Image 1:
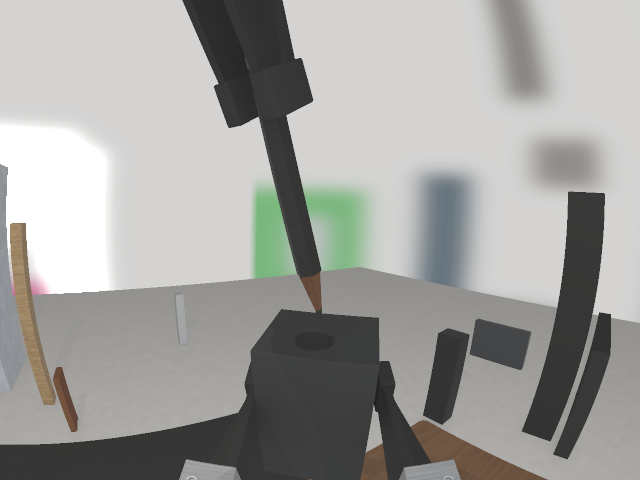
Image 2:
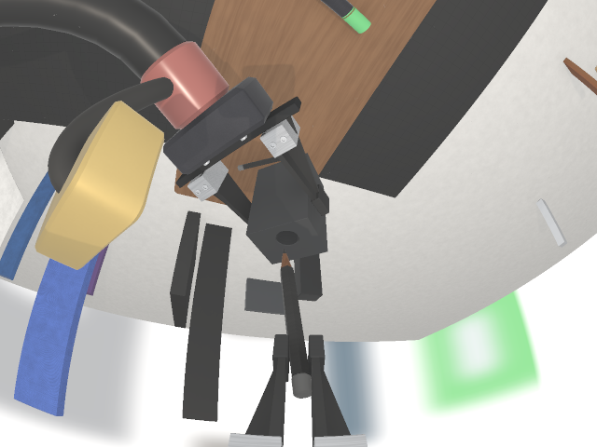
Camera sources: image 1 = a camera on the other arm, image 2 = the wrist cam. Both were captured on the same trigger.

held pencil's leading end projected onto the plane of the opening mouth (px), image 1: [320, 339]
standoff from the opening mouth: 9.0 mm
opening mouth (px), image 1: [314, 339]
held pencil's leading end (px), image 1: [321, 319]
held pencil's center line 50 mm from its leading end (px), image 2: [291, 305]
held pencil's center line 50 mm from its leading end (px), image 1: [290, 194]
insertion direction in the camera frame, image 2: [0.02, -0.75, 0.67]

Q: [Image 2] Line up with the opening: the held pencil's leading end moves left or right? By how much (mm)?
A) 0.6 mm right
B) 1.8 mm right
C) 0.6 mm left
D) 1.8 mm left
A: B

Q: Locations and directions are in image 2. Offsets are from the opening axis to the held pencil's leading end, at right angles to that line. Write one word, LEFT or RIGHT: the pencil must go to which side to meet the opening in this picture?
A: RIGHT
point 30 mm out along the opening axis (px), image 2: [285, 274]

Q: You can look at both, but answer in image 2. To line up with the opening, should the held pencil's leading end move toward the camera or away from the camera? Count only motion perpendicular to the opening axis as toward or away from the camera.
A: toward

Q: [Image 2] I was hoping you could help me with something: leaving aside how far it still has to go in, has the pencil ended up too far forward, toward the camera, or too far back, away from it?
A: back
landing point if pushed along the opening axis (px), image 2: [284, 239]
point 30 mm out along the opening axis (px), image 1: [316, 268]

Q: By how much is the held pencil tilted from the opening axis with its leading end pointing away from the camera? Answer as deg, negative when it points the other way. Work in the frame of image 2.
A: 13

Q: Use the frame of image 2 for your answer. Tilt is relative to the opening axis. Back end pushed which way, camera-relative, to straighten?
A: Away from the camera.
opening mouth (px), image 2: [287, 238]

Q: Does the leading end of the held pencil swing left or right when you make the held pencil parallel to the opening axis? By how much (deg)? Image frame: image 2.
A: right, 7°

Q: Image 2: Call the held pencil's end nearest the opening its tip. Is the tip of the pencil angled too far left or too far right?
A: Too far left
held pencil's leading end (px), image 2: [284, 249]
